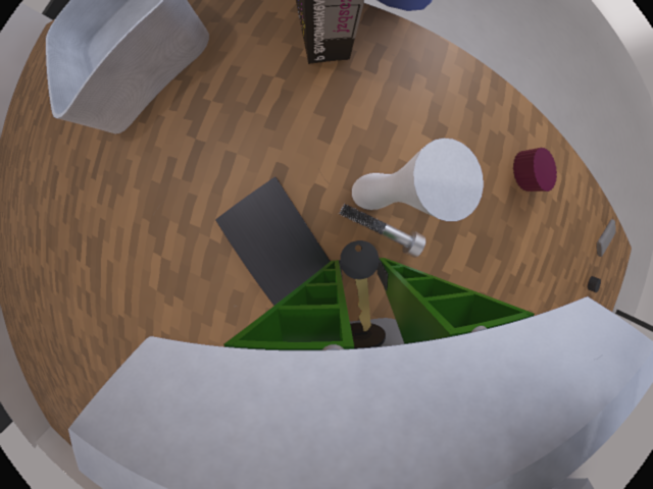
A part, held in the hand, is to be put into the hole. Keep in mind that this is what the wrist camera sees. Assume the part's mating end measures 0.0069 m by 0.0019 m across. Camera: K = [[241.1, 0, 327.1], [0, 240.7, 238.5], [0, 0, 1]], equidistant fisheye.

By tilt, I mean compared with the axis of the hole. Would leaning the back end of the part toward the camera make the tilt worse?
No
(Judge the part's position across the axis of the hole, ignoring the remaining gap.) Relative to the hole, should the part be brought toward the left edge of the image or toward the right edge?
It should be brought toward the left edge.
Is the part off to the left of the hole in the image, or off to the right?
It's off to the right.
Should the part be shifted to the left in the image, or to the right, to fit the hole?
It should be shifted to the left.
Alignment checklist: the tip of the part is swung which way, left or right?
right
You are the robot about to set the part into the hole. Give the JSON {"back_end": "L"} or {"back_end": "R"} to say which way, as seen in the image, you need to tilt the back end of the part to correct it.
{"back_end": "R"}
